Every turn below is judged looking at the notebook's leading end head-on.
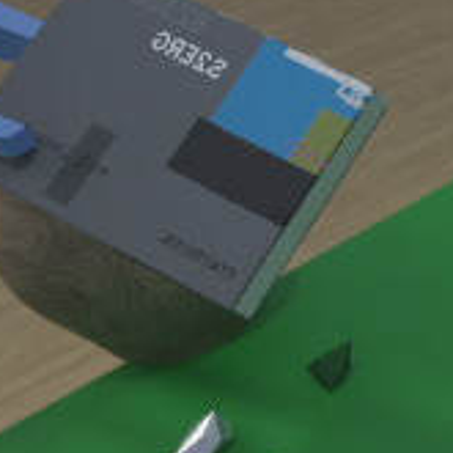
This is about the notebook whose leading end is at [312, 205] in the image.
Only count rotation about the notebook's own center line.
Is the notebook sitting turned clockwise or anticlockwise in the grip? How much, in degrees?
anticlockwise, 28 deg
